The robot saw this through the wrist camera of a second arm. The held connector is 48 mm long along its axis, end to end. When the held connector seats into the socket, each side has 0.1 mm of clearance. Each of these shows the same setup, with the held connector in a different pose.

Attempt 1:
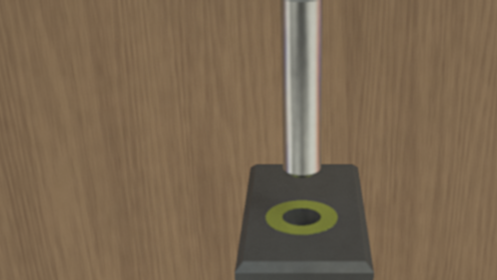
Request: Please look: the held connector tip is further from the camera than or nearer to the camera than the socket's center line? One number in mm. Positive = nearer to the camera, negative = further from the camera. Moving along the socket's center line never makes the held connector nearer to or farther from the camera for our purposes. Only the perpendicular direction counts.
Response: 0.1

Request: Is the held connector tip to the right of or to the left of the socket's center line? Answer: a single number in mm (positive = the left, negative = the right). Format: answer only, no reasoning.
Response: 0.0

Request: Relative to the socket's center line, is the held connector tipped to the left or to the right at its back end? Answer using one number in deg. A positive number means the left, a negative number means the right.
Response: 0.1

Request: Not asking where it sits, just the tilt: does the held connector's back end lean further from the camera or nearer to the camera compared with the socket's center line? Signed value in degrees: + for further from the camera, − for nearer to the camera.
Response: 0.0

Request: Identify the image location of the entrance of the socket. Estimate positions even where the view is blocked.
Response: (301, 217)

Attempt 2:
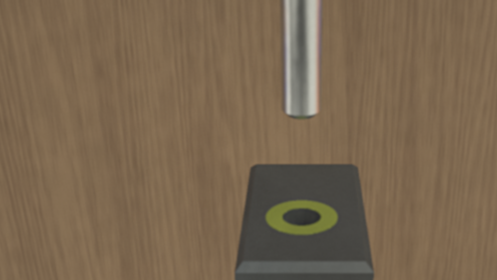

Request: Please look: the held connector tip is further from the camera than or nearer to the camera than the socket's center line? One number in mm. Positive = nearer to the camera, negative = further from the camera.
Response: 0.0

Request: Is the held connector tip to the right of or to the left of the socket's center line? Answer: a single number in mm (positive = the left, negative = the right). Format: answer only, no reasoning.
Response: 0.0

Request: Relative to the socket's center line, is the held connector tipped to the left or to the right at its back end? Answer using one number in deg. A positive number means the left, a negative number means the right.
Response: 0.0

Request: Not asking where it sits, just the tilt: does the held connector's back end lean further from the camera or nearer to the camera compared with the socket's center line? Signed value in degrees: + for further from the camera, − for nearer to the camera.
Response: 0.0

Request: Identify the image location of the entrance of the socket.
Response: (301, 217)

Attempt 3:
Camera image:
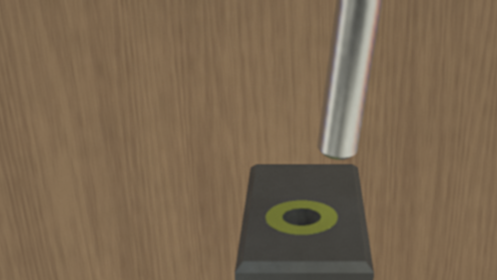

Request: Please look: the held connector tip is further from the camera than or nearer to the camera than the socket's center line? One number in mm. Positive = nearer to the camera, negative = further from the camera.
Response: 3.9

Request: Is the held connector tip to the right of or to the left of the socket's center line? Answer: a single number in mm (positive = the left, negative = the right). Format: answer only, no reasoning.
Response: -3.5

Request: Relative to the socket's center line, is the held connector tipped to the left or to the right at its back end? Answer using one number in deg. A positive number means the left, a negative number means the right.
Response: -6.4

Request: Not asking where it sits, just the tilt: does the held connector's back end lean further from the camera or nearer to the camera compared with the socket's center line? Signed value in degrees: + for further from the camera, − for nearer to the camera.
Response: -3.4

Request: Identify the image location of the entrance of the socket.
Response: (301, 217)

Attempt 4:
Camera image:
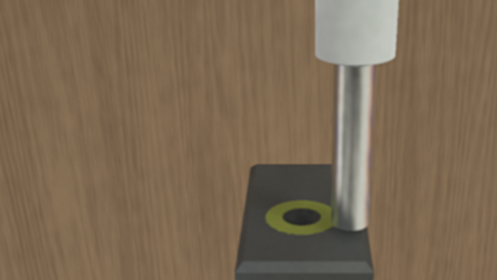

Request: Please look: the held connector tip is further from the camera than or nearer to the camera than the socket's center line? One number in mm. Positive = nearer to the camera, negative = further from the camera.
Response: 2.4

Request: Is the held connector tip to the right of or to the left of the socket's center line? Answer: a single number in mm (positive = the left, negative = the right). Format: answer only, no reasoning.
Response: -5.2

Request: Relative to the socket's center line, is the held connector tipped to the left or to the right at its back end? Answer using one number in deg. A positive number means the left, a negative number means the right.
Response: 0.4

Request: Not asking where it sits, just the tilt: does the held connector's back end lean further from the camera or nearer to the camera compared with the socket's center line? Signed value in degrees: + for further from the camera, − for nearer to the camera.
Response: 0.9

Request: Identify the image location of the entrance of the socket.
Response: (301, 217)

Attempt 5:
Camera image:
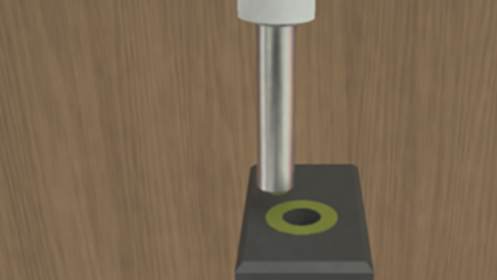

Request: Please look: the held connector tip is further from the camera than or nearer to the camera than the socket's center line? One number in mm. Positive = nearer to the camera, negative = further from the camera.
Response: -1.6

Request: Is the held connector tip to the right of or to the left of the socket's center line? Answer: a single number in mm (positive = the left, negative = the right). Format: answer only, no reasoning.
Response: 2.8

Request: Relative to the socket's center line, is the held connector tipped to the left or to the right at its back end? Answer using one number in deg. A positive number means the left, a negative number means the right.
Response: -1.4

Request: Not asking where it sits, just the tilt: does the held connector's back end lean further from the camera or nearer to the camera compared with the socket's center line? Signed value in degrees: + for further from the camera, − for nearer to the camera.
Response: 2.6

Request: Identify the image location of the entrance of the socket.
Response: (301, 217)

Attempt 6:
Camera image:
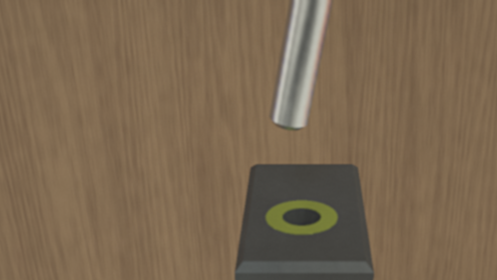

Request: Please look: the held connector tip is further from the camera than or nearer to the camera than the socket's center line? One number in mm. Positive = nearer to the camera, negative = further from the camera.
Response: 0.2

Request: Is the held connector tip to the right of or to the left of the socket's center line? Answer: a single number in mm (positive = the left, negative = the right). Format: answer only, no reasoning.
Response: 1.4

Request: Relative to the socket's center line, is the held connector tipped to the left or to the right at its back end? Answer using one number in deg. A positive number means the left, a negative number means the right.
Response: -11.2

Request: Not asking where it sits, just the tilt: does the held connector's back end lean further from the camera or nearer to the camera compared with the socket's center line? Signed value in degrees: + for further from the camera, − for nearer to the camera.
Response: 0.4

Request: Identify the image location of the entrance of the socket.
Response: (301, 217)

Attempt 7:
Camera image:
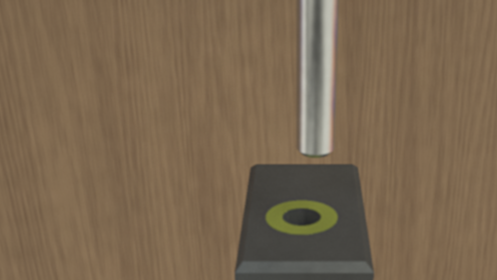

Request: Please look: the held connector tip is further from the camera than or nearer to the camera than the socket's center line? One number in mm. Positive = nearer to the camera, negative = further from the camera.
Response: -0.2

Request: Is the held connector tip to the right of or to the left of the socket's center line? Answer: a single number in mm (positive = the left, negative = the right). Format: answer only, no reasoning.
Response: -1.4

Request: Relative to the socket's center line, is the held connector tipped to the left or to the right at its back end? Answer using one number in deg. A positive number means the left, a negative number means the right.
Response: -0.3

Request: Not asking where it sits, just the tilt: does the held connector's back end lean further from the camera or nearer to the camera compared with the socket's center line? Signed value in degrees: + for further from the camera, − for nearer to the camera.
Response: 0.3

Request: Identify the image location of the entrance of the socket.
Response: (301, 217)

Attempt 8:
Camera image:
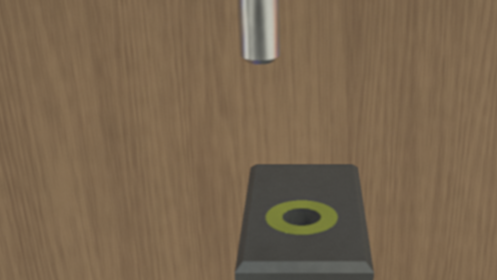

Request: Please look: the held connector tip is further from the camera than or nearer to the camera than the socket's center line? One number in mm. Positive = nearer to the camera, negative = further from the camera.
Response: -2.1

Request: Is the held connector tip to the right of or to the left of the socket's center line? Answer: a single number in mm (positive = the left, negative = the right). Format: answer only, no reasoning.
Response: 4.0

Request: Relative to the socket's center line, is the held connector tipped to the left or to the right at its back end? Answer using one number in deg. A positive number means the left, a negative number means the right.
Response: 0.0

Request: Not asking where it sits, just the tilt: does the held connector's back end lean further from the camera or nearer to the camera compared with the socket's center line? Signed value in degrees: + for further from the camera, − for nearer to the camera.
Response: 0.0

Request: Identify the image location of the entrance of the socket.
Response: (301, 217)
